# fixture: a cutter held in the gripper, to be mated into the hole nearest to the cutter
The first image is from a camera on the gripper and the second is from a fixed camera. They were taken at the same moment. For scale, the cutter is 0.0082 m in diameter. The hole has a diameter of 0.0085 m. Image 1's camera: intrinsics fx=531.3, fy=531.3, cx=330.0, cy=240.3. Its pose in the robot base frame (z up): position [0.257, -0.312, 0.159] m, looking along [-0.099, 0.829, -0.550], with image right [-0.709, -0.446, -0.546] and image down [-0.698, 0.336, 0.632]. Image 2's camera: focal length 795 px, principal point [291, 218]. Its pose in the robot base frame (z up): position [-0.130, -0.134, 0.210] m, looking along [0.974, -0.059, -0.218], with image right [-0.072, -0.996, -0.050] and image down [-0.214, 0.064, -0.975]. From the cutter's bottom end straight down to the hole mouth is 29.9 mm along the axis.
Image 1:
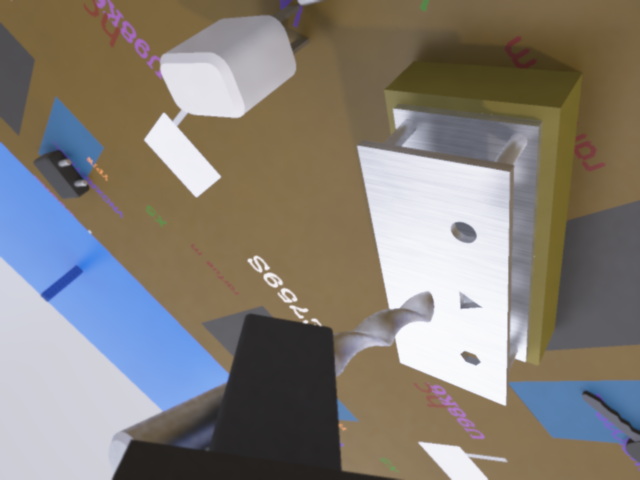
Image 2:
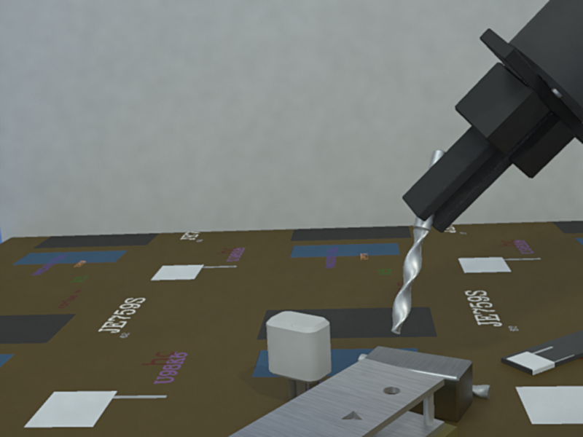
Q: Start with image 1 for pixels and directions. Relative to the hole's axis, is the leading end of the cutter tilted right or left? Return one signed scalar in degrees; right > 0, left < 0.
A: 15

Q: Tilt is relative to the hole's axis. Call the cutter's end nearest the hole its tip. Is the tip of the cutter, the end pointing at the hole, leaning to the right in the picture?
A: Yes

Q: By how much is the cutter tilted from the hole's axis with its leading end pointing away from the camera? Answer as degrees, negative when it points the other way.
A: 29

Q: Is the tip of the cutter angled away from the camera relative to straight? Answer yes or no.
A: yes

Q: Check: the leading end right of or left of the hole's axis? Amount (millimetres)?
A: right, 2.8 mm

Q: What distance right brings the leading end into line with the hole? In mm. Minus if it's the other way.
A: -2.8

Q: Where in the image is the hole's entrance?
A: [463, 232]

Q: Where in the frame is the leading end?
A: [428, 305]

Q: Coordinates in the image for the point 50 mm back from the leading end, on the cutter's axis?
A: [312, 365]

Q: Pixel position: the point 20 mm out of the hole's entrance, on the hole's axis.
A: [434, 277]

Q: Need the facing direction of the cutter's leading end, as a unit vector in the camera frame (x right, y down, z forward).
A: [0.59, -0.14, 0.79]

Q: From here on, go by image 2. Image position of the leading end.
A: [395, 332]

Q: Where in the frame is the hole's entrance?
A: [391, 390]

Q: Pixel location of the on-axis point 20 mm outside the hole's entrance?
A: [390, 350]

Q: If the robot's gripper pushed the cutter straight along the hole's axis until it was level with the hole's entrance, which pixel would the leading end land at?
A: [396, 392]

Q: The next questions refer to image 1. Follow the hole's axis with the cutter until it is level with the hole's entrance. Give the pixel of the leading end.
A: [472, 235]
